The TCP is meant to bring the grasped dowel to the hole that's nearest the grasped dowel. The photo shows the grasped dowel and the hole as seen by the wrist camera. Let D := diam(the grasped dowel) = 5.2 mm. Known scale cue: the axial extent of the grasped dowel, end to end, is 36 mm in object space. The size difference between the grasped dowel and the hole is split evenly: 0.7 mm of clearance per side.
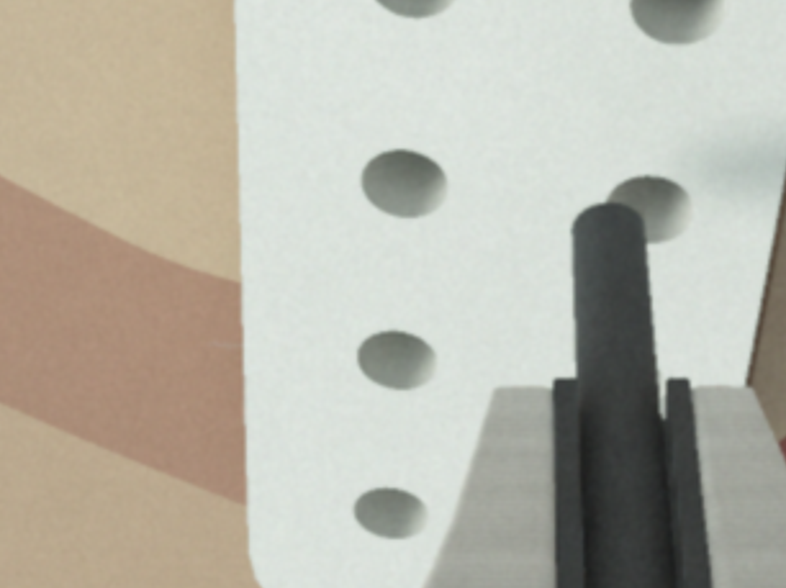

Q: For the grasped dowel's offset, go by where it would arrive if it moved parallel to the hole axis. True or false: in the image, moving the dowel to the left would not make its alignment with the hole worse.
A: False
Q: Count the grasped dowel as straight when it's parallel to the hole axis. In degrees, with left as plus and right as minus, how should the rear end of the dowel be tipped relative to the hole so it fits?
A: +4°
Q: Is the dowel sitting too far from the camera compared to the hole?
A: No
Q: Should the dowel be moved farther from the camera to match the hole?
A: Yes
